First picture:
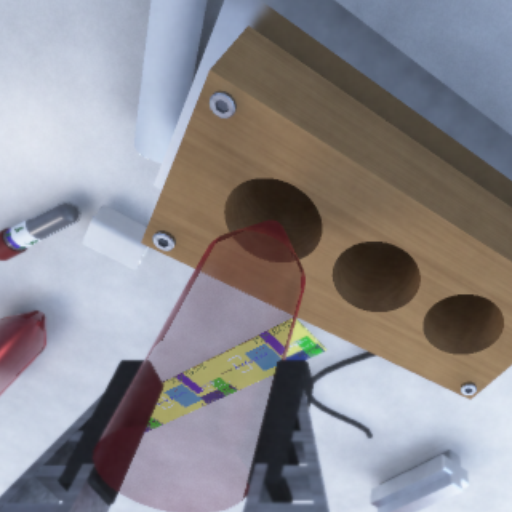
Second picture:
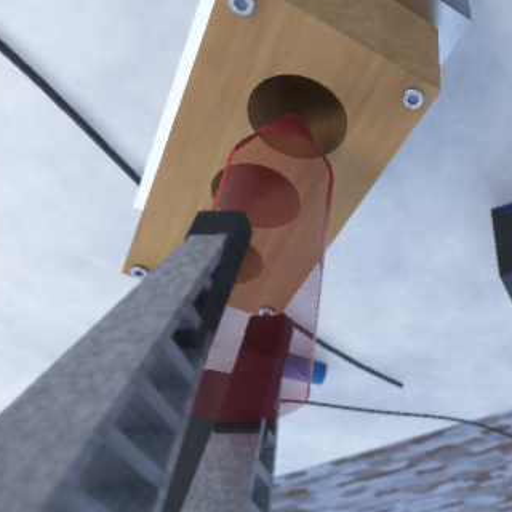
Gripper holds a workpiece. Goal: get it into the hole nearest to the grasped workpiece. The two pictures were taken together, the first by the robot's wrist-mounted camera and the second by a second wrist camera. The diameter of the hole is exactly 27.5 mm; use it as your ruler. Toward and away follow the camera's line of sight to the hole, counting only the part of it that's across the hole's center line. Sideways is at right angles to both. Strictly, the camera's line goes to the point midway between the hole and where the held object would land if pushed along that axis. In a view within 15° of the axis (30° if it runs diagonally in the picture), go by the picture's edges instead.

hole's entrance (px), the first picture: (273, 222)
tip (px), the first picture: (273, 229)
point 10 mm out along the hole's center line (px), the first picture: (266, 242)
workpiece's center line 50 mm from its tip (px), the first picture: (225, 346)
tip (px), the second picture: (292, 123)
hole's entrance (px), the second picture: (298, 119)
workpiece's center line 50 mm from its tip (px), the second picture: (264, 253)
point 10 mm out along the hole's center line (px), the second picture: (292, 140)
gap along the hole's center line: 2 mm
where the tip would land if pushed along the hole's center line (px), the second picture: (294, 119)
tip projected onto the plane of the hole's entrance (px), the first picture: (274, 226)
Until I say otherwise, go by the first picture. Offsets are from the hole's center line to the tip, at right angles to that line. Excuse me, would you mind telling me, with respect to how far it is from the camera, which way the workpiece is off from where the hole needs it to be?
Too far from the camera
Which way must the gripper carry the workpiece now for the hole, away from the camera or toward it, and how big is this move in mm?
Toward the camera, 1 mm.
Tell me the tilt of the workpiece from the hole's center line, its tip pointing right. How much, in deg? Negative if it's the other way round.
0.9
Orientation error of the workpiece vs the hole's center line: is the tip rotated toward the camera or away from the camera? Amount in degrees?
away, 2.3 degrees
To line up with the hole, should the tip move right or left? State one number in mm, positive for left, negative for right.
0
